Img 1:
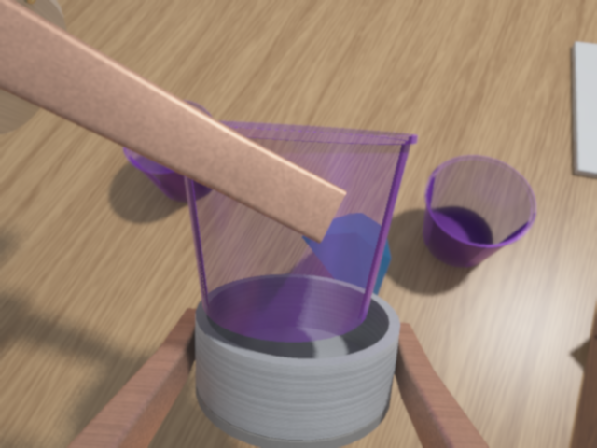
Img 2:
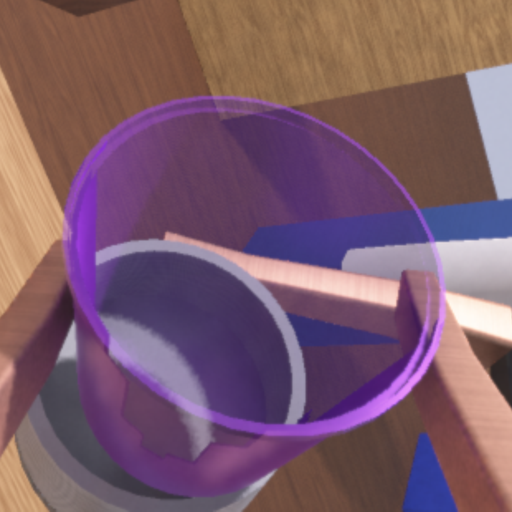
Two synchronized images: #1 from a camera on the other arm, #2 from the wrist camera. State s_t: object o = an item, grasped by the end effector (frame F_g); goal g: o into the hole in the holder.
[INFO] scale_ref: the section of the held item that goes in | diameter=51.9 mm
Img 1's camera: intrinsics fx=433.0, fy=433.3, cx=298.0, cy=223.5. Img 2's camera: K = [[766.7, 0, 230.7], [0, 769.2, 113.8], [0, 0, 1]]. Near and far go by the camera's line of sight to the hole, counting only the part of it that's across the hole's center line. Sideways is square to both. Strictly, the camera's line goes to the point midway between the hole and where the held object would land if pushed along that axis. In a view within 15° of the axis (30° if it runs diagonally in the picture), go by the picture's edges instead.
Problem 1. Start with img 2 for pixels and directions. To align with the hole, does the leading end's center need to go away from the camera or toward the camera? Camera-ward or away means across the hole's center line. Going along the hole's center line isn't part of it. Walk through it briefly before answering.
Img 2: leading end at [194, 373], hole at [169, 361]
Img 1: leading end at [285, 300], hole at [298, 309]
Let g be the gap along the axis, d the offset away from img 2's camera, and s the offset to the right in img 2
s ≈ 6.5 mm
In img 2 it looks -0.2 mm out along the axis: 0.47 g + 0.88 d - 0.03 s = -0.2
In img 1 it looks 2.6 mm out along the axis: 0.91 g - 0.09 d - 0.42 s = 2.6
Solving: g = 5.6 mm, d = -3.0 mm
Final answer: Away

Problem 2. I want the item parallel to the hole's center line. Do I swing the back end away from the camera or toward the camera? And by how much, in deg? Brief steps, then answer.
If it were straight, the item would be seen about 28° from end-on
It's seen about 28° from end-on
Its back end leans 28 - 28 = 0°
Final answer: 0°
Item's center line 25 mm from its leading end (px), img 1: [289, 225]
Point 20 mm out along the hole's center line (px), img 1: [301, 253]
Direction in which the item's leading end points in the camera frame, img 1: [-0.06, 0.97, 0.24]
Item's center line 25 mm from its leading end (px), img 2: [221, 319]
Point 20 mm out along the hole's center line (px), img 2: [187, 318]
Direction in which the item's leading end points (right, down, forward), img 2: [-0.25, 0.67, 0.69]
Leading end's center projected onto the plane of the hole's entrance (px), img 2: [189, 384]
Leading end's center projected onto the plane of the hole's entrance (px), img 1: [284, 316]

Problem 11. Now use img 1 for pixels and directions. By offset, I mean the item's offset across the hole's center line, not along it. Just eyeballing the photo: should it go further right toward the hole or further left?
It should go further right.

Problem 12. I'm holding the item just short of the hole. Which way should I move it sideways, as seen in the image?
Right.
